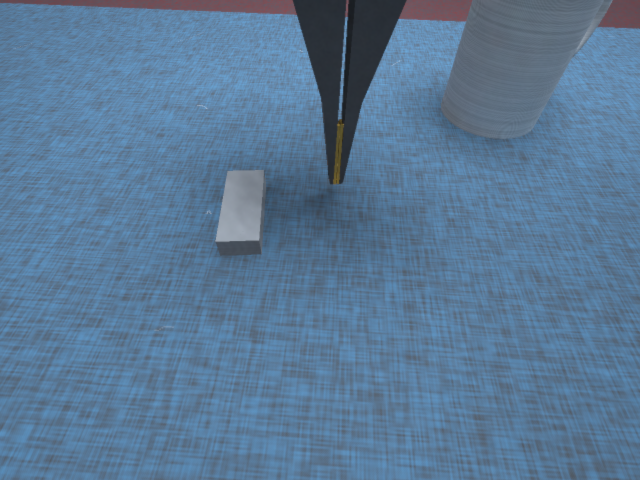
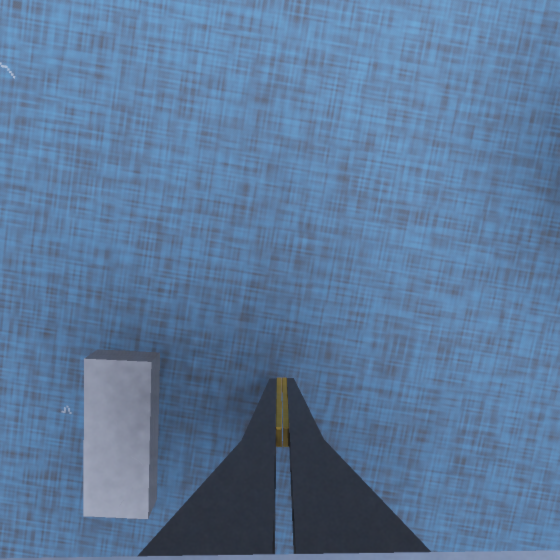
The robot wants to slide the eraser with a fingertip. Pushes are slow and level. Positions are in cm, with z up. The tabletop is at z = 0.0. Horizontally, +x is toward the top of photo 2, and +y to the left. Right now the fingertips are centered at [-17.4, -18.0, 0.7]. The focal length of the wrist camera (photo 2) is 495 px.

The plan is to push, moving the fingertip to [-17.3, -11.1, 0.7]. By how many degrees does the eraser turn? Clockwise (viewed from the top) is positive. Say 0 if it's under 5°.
-49

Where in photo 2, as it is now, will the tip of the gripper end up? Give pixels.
[72, 381]
